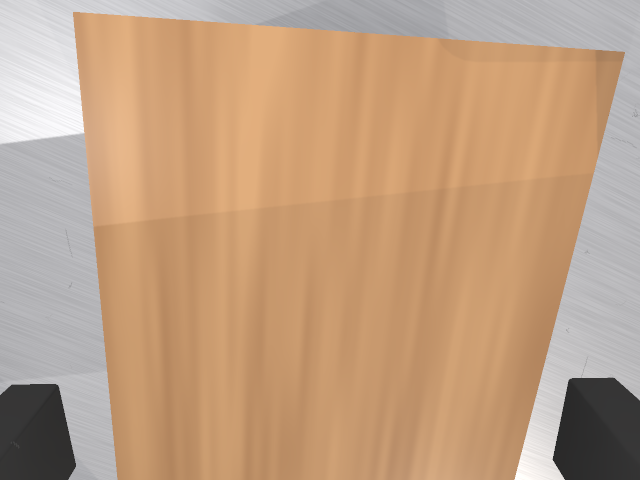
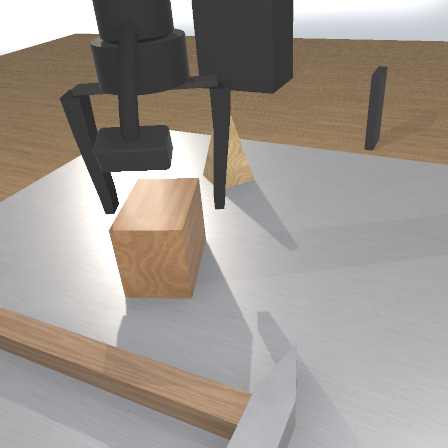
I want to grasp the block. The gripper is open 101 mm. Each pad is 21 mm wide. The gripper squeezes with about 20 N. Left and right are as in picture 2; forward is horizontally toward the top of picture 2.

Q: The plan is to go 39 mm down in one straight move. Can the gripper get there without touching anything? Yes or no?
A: Yes
